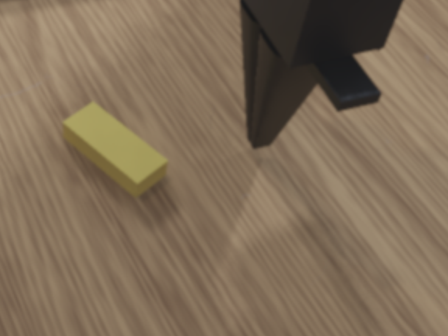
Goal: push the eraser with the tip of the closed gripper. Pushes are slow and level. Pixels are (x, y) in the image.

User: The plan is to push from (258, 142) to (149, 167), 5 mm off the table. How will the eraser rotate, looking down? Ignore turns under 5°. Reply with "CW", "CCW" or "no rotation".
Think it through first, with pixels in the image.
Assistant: In the image, it goes mostly left.
The center of mass is at (113, 148).
The push's line passes below the center of mass.
Pushing left, below the center of mass, turns it clockwise.
Answer: CW
